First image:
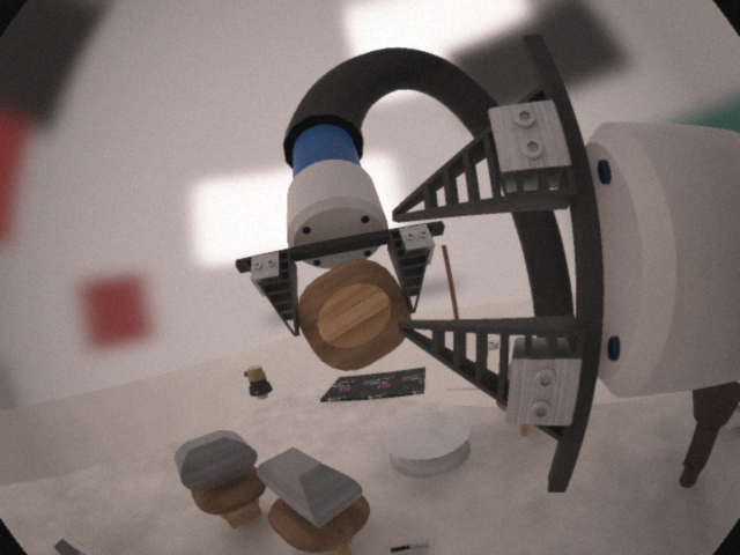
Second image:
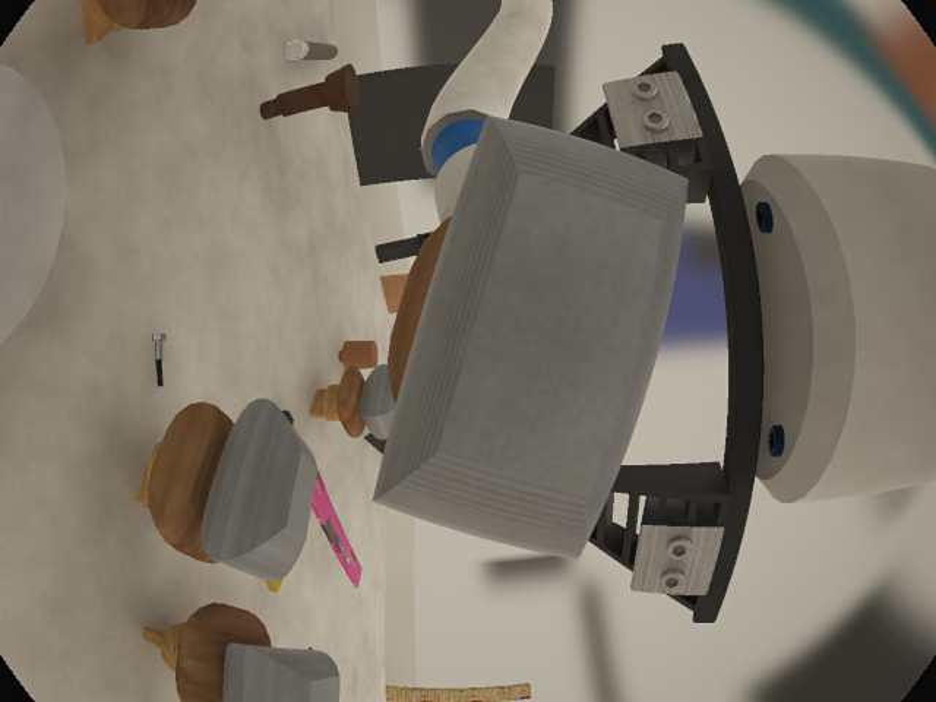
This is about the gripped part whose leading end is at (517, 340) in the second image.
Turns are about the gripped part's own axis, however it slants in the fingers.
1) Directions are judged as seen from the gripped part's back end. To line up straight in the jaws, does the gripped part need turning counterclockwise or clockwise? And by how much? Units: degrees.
Counterclockwise, 20 degrees
